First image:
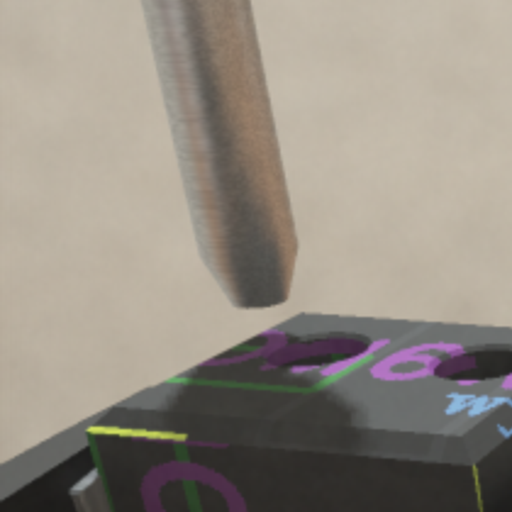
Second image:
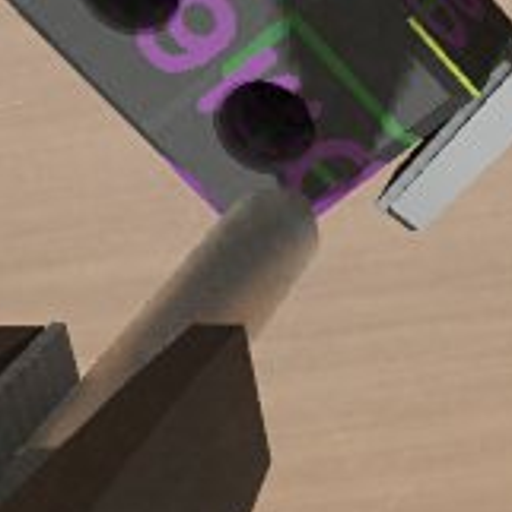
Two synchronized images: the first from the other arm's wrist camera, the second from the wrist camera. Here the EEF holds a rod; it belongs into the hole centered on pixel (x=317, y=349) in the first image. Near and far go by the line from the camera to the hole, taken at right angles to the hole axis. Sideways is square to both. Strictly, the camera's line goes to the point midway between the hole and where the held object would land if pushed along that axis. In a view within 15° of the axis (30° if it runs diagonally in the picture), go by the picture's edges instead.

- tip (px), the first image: (260, 300)
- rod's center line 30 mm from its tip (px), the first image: (210, 65)
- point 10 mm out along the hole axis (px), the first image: (302, 274)
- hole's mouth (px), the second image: (265, 127)
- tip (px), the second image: (289, 211)
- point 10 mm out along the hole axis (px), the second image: (240, 154)
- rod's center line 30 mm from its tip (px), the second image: (211, 311)
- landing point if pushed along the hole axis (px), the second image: (299, 197)
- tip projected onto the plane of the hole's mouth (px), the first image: (267, 334)
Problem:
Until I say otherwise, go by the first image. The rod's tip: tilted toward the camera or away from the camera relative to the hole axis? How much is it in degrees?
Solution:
0°
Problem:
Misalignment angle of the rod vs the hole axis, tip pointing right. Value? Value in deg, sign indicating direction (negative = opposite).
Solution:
0
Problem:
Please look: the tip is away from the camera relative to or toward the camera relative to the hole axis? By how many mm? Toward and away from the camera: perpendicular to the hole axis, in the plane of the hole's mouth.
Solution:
away, 8.7 mm
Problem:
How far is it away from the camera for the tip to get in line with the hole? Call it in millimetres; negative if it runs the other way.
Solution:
-8.7
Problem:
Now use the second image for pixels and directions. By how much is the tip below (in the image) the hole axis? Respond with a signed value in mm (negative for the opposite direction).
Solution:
9.8
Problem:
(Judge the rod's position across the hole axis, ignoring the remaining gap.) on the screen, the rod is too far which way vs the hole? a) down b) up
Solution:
a
